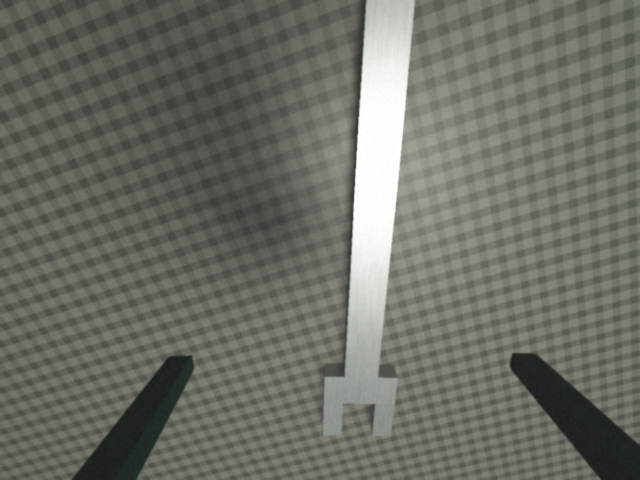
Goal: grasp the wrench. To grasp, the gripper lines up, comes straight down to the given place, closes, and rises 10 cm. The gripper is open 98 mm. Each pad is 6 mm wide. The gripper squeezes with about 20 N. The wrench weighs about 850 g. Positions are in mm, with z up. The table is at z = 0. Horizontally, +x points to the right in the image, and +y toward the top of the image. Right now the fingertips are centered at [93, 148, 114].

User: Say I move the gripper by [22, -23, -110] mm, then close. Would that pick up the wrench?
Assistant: Yes

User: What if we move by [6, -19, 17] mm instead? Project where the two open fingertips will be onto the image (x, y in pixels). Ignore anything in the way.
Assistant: [200, 461] and [555, 459]

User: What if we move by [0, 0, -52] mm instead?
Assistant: [236, 286] and [445, 285]

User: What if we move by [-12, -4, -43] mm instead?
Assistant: [205, 303] and [425, 302]

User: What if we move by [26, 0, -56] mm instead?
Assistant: [292, 282] and [495, 281]

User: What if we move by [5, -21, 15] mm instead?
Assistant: [200, 457] and [545, 454]

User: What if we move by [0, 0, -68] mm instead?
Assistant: [244, 272] and [433, 271]

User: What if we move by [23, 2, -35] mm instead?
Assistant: [280, 300] and [517, 299]
